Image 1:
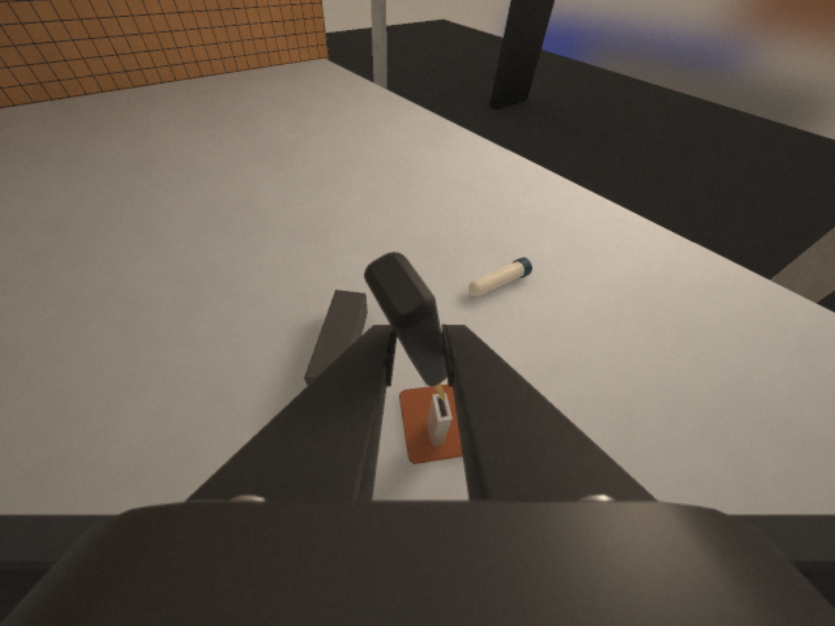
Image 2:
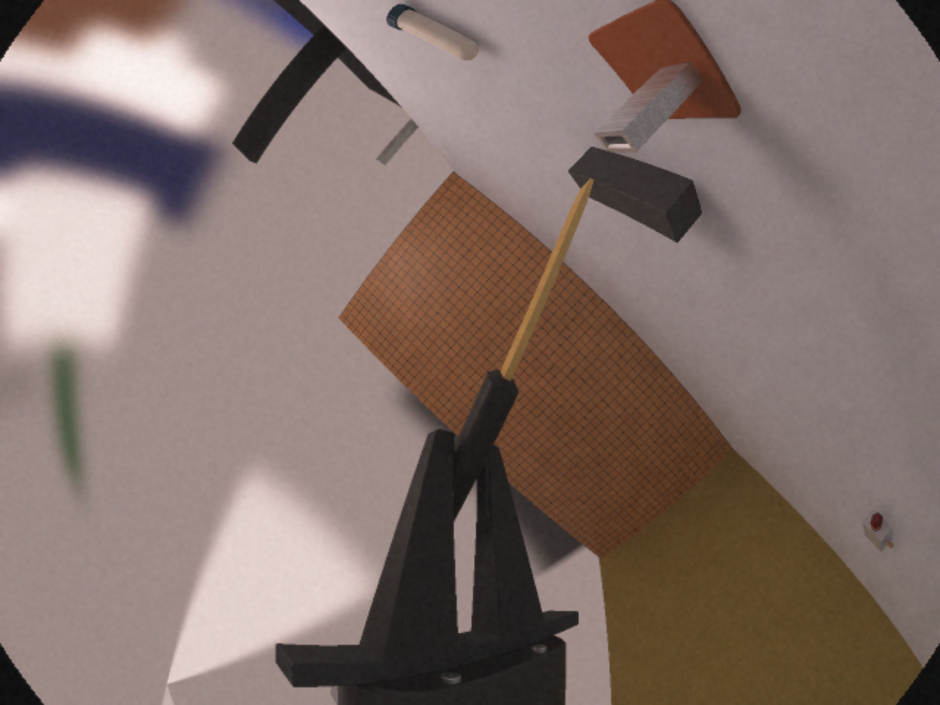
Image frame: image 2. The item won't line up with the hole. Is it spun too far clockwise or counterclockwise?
It's spun 22° too far counterclockwise.
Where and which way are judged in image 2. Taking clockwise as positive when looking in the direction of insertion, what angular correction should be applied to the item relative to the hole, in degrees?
22°
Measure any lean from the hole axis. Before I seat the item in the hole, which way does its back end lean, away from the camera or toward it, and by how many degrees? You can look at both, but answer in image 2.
Toward the camera, by 9 degrees.
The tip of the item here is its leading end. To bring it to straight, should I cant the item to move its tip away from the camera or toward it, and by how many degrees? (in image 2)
Tip toward the camera, 9°
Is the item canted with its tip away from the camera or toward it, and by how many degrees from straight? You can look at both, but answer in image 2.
Tip away from the camera, 9°
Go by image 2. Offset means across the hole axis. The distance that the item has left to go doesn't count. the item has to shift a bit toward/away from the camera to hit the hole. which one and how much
toward, 2.3 mm
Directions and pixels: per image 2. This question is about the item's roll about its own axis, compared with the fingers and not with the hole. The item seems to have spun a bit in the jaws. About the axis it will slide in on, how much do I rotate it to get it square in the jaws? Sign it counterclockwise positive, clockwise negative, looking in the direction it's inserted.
-32°
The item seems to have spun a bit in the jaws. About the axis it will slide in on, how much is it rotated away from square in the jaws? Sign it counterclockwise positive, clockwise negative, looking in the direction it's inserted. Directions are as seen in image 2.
32°
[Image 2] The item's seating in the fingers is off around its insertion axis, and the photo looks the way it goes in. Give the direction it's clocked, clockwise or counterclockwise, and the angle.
counterclockwise, 32°
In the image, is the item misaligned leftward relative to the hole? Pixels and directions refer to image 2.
No
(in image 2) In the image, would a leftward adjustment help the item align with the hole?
Yes
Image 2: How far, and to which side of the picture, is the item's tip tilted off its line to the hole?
18° to the left
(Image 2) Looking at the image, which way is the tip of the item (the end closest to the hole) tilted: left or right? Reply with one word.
left
